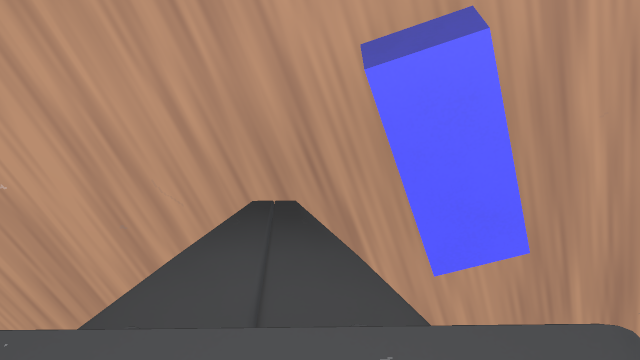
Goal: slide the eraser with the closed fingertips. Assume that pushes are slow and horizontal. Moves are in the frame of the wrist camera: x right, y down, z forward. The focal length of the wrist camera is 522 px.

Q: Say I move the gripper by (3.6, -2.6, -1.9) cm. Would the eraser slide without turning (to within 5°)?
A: No.

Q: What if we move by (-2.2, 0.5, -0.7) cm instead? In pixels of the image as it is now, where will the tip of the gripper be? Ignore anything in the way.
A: (175, 230)
